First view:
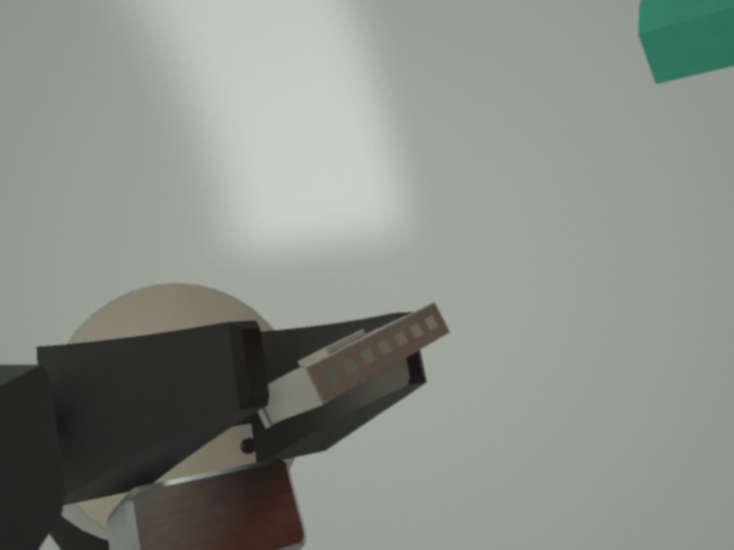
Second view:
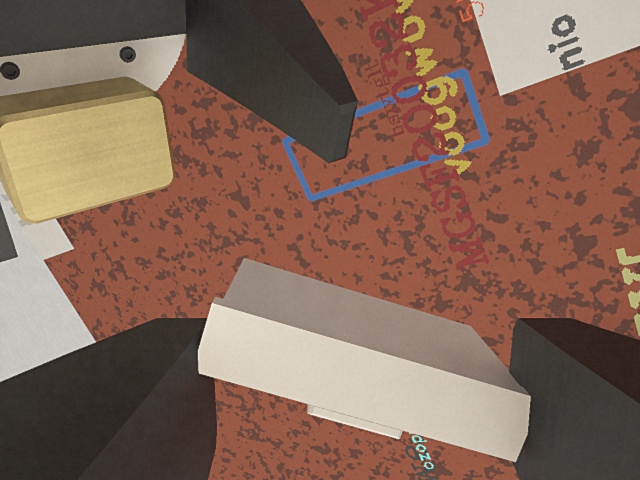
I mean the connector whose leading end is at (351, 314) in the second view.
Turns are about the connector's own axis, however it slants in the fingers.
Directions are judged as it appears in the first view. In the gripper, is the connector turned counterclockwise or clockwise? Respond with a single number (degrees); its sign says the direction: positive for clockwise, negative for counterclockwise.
-18
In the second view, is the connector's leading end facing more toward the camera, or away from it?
away
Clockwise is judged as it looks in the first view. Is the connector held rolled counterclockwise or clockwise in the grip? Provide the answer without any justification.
counterclockwise
